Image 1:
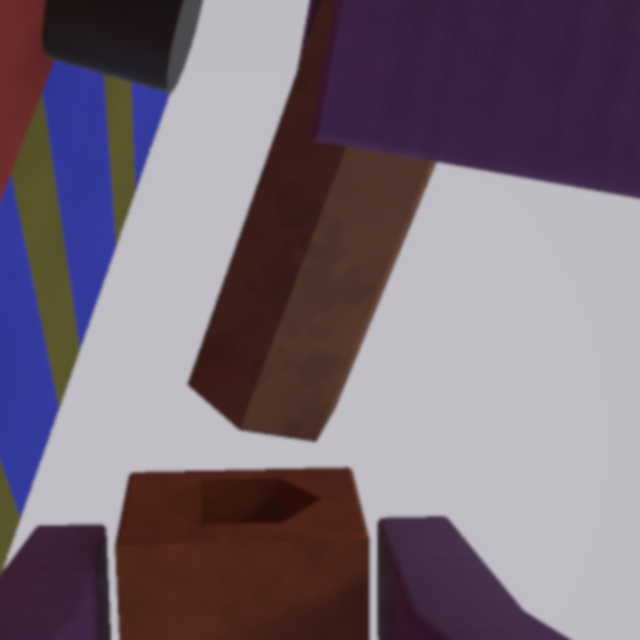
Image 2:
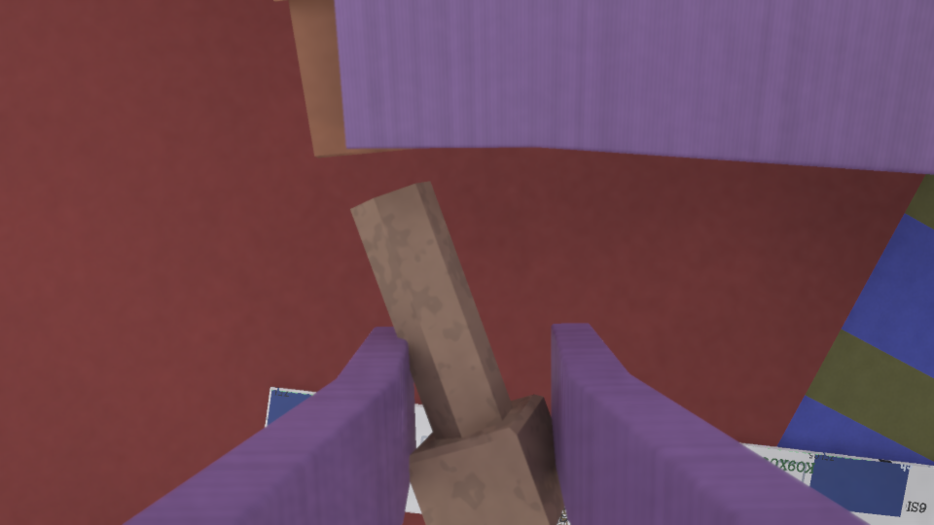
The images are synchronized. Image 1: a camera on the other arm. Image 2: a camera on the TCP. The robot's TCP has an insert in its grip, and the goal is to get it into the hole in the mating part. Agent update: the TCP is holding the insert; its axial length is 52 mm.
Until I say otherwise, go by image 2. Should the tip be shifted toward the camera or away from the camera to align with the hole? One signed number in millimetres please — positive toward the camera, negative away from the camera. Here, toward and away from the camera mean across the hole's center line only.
-1.8
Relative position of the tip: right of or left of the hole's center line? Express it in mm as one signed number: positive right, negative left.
-0.2
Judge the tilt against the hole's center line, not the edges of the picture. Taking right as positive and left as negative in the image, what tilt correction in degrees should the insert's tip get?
12°
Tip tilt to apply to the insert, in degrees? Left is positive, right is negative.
-12°
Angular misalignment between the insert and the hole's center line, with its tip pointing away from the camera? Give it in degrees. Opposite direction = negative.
21
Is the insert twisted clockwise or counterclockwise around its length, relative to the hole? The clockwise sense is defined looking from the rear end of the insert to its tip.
counterclockwise
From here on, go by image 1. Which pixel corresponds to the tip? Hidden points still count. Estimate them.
(262,397)
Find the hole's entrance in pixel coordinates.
(241,500)
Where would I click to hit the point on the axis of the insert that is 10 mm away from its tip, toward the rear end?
(304,285)
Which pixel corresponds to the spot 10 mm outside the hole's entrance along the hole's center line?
(238,376)
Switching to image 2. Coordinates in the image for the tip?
(390,194)
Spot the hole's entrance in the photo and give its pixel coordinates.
(384,136)
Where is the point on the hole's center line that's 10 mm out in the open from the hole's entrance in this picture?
(393,201)
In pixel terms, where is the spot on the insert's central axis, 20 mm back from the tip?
(437,323)
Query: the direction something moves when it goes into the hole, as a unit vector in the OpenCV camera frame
[-0.09, -0.92, -0.38]
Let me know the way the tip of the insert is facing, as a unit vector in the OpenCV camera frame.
[-0.34, -0.94, -0.04]
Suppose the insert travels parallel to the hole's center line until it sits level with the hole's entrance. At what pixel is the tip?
(383,139)
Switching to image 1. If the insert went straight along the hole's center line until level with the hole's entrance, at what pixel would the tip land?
(264,499)
